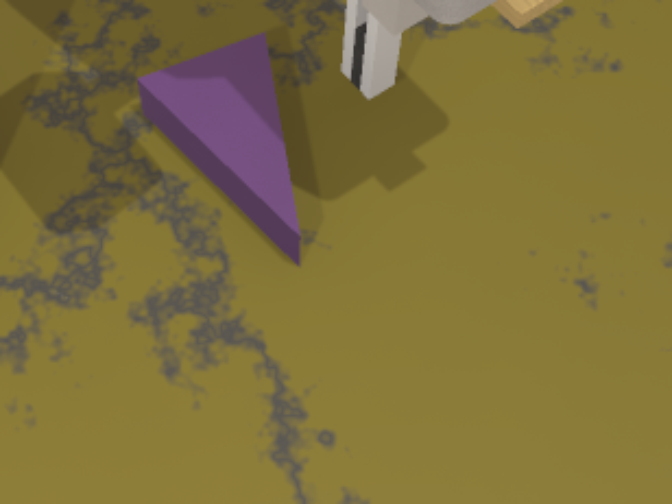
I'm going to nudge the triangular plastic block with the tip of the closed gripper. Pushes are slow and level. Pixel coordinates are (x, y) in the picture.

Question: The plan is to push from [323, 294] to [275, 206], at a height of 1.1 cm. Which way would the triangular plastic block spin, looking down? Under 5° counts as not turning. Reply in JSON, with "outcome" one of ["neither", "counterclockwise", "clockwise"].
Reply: {"outcome": "neither"}
